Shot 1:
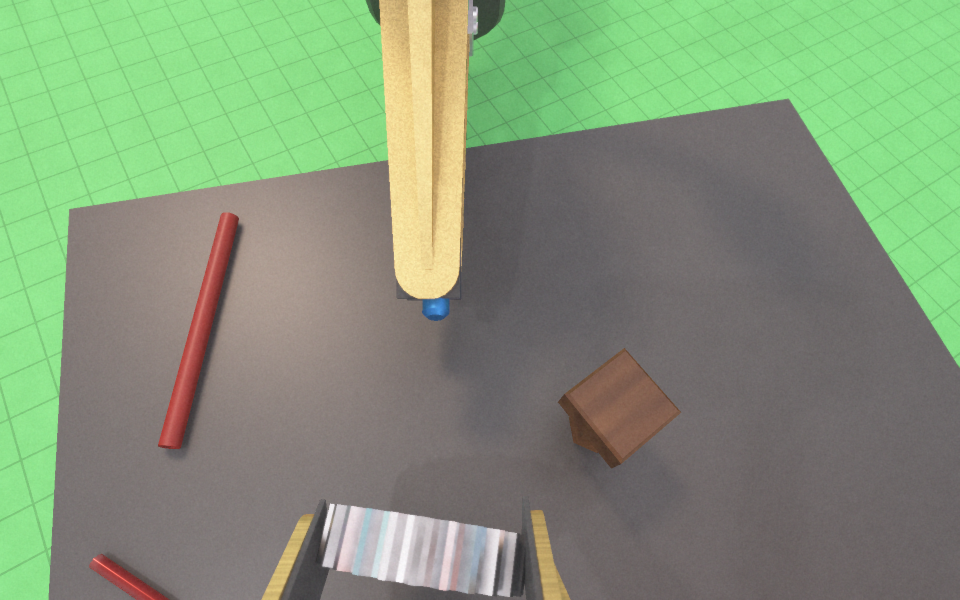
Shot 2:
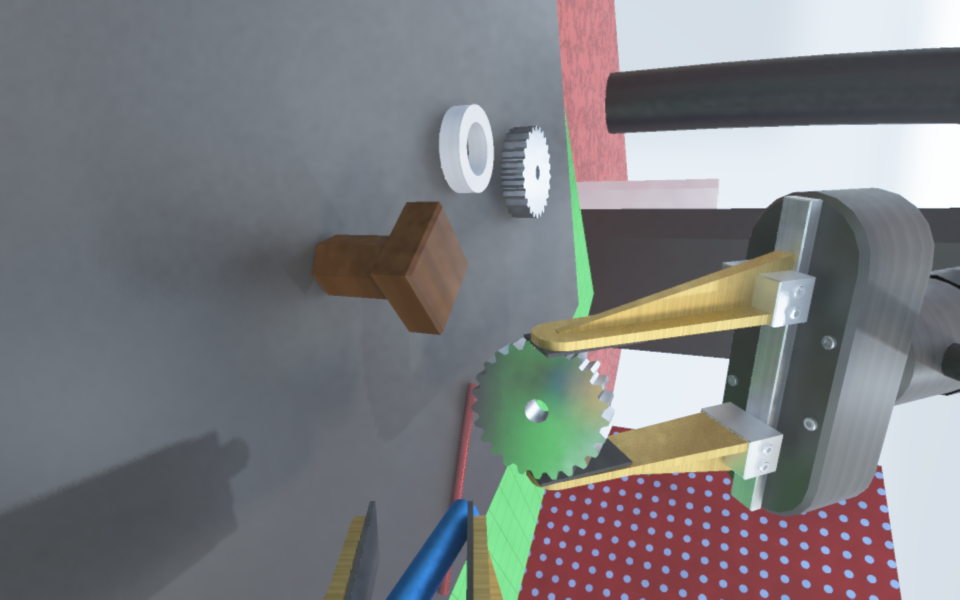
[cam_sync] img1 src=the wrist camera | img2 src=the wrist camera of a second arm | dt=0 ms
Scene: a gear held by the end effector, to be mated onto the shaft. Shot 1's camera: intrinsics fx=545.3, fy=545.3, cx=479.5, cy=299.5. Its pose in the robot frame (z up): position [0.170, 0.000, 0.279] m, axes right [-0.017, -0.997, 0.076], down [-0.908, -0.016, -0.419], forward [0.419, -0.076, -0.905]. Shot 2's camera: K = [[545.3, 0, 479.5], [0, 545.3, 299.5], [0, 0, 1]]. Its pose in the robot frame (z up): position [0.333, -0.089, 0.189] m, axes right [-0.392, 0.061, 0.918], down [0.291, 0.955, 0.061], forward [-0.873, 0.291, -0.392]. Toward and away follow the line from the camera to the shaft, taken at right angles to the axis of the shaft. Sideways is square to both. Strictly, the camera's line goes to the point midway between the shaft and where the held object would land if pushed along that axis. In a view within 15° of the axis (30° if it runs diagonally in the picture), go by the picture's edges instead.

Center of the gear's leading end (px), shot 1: (429, 520)
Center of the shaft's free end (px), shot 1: (435, 317)
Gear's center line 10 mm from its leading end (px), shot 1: (421, 566)
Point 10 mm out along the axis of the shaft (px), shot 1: (435, 351)
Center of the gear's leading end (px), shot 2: (536, 411)
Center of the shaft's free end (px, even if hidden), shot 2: (467, 508)
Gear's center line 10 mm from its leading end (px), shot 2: (544, 402)
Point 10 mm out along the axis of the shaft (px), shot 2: (482, 485)
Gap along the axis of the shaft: 53.5 mm
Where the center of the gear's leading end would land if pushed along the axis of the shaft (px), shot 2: (473, 512)
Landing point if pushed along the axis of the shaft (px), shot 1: (433, 315)

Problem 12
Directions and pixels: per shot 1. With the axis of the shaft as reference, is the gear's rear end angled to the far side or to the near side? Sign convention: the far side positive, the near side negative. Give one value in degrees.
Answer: 1

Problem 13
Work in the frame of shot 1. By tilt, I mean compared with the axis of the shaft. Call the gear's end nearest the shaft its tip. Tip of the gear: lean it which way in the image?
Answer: Left

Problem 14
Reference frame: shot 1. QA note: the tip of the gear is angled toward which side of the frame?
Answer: Right

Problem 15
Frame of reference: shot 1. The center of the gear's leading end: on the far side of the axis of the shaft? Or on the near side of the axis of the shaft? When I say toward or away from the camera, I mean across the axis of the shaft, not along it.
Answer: Near side

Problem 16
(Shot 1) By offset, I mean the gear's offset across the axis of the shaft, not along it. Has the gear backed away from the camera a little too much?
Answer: No

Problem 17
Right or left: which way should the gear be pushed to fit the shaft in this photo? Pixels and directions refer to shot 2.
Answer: It should be pushed to the left.

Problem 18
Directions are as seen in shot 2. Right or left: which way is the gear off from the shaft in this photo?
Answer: It's off to the right.
